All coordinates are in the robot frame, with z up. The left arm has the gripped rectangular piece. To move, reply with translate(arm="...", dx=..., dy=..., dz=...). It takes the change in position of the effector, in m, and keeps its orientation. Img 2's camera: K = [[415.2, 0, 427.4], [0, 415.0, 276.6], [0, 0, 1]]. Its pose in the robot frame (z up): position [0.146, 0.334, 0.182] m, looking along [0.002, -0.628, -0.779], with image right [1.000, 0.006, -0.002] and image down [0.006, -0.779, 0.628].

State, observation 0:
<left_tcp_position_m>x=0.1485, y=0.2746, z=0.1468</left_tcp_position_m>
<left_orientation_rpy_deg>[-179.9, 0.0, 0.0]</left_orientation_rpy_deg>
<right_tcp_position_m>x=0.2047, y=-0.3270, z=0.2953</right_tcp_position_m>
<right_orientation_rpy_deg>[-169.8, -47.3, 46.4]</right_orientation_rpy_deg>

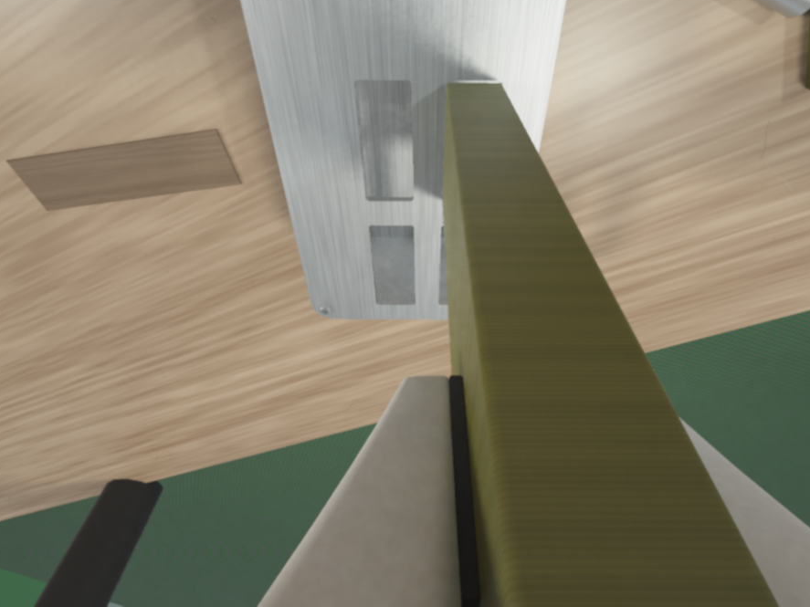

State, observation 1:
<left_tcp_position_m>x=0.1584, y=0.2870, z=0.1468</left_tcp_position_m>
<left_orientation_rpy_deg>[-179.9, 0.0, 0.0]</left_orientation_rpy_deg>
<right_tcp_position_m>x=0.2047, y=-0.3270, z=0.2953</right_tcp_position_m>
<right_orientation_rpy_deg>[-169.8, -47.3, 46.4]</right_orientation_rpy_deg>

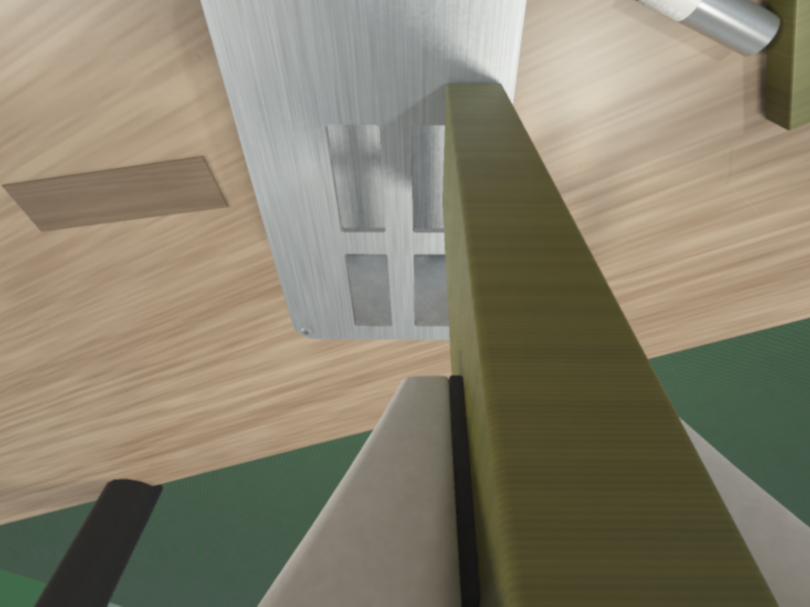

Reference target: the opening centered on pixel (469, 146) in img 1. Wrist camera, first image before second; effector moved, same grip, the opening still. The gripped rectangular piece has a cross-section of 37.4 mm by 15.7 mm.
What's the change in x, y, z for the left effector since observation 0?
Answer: x=0.0099, y=0.0124, z=0.0000
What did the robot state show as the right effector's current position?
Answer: x=0.2047, y=-0.3270, z=0.2953
